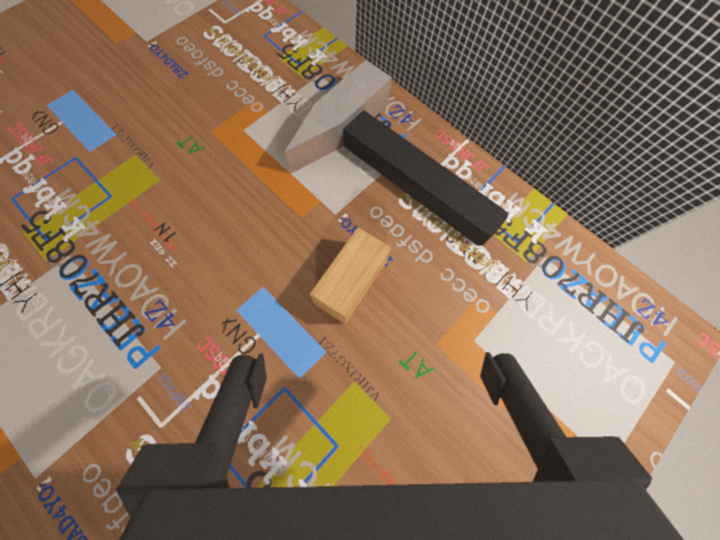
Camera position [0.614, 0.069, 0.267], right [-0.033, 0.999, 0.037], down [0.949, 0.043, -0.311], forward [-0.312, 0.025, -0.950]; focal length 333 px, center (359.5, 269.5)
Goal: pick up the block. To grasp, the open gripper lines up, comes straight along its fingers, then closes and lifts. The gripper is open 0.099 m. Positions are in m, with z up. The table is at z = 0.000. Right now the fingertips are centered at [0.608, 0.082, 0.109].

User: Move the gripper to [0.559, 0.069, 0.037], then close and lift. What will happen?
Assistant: It slips out as the fingers close.

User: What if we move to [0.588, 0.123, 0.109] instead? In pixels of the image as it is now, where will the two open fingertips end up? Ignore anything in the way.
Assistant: [358, 326] and [563, 325]

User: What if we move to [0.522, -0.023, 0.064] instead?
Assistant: [136, 225] and [289, 226]

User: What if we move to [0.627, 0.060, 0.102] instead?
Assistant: [214, 409] and [432, 406]

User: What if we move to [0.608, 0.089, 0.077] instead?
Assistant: [292, 368] and [472, 366]
